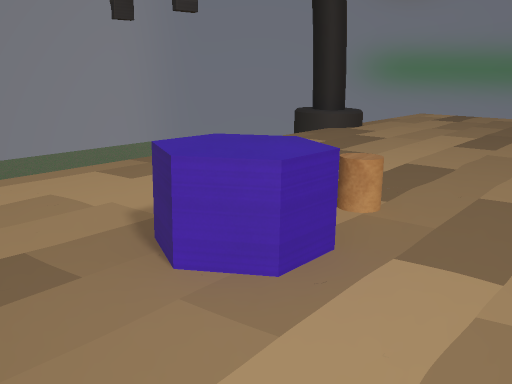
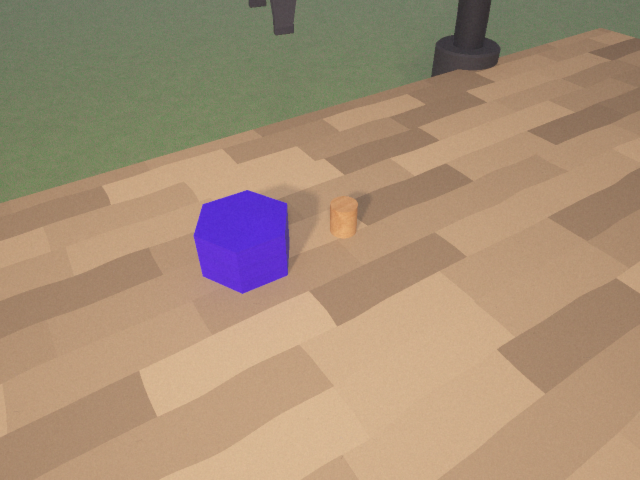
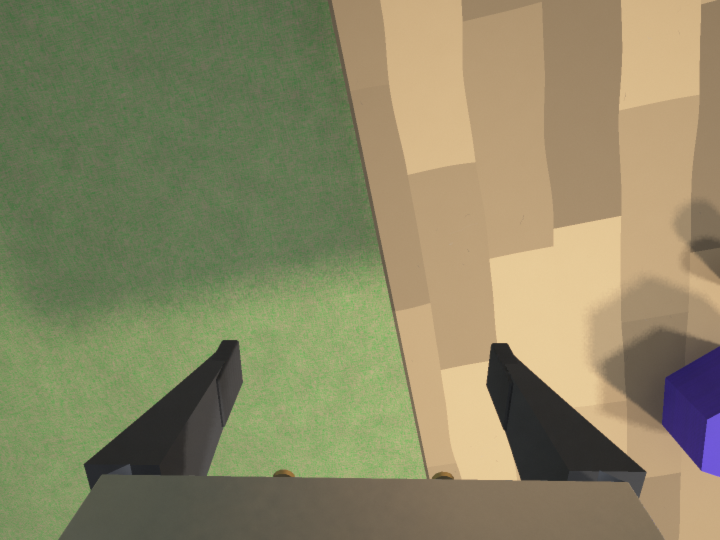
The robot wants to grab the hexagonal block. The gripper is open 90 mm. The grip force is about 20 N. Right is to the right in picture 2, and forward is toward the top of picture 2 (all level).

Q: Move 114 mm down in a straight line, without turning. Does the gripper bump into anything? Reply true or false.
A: true
